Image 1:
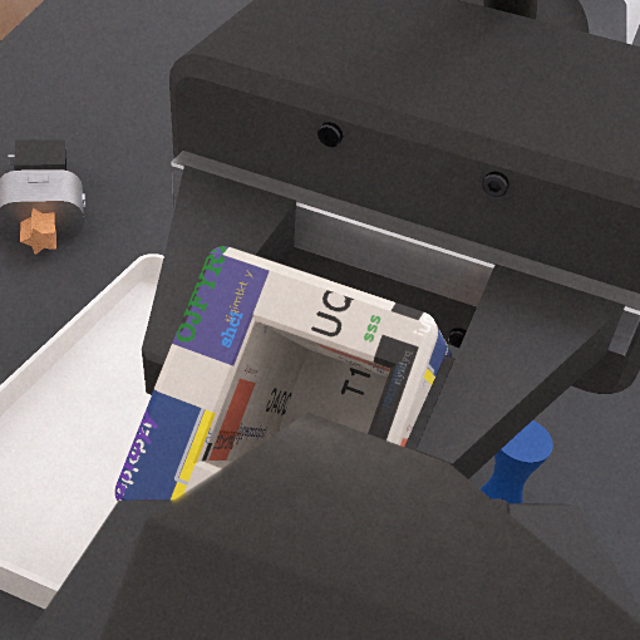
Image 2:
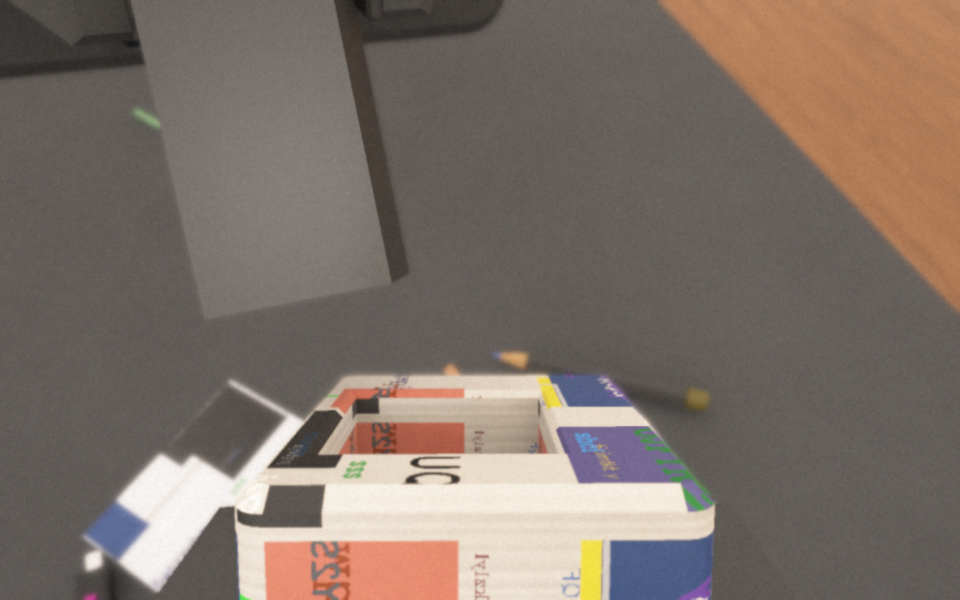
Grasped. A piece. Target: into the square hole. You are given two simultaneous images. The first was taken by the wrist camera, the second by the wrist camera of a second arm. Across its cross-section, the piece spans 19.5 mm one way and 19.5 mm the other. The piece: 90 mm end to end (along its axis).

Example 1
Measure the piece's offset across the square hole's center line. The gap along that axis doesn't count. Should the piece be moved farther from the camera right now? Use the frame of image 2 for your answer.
No

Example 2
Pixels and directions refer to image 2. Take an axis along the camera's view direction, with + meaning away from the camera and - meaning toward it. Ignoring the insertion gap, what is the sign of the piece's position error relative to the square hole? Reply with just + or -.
+

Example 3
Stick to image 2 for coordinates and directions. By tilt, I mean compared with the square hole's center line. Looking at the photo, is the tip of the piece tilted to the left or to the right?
To the right.

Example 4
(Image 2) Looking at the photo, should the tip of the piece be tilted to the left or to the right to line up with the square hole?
To the left.

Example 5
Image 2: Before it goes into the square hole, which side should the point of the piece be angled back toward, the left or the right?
It should be angled back toward the left.

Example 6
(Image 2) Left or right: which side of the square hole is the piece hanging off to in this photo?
left

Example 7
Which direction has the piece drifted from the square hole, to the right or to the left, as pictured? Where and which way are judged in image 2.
It has drifted to the left.

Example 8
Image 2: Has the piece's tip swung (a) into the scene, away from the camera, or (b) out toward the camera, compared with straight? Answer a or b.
b
